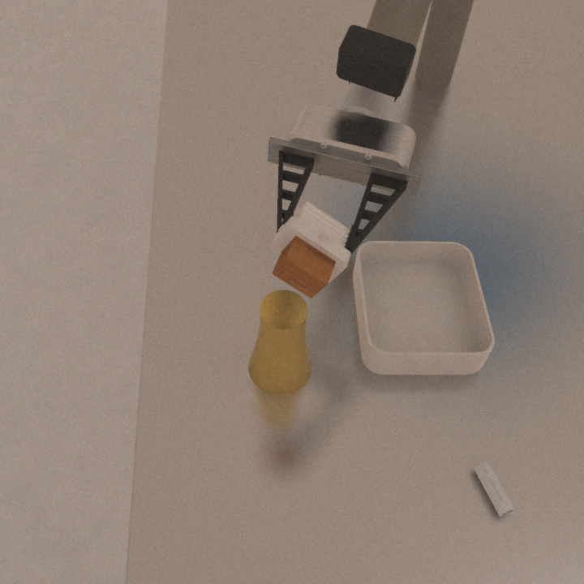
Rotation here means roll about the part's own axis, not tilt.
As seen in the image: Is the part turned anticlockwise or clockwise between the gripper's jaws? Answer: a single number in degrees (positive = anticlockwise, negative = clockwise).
-26
